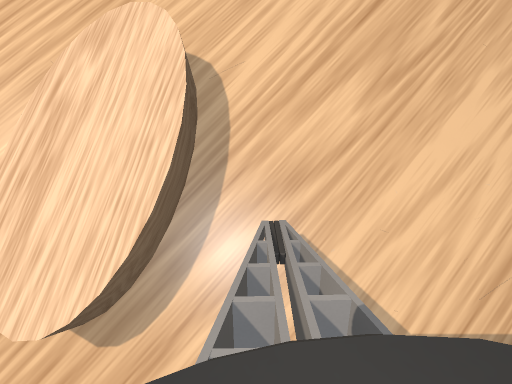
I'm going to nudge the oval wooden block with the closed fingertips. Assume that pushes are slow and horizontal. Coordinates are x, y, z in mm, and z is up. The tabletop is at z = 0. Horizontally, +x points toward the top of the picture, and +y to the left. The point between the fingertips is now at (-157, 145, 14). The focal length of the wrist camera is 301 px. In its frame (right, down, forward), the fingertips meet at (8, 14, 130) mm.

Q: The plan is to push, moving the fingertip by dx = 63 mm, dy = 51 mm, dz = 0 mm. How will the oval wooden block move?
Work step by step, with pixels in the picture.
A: The push goes from (273, 225) to (165, 94).
In the picture, it goes mostly up.
The center of mass is at (107, 159).
The push's line passes right of the center of mass.
Pushing up, right of the center of mass, turns it counterclockwise.
Answer: It slides, and turns counterclockwise by about 20° (seen from above).

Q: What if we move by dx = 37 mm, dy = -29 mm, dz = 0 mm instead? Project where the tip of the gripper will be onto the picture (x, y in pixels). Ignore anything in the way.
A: (334, 146)
